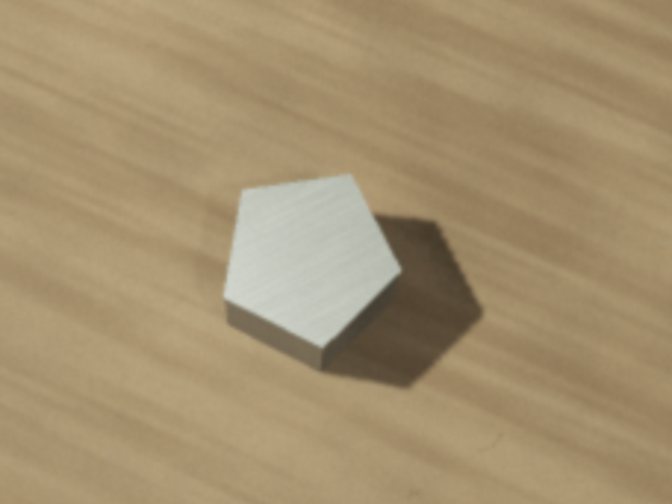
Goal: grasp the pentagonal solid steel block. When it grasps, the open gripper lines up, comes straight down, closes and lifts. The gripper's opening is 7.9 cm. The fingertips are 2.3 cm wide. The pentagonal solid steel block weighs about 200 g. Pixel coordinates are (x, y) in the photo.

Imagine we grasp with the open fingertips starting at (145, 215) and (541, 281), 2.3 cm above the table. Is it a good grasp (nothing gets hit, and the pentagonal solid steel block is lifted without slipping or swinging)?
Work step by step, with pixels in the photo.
Way in: clear.
The fingers overlap it by 1.0 cm from their tips.
Width at the pads: 3.2 cm
Once gripped, the pads press on it head-on.
Weight: about 200 g
Center of mass: (307, 271), 0.5 cm horizontally from the middle of where it's gripped
The pads can hold that.
Answer: Yes
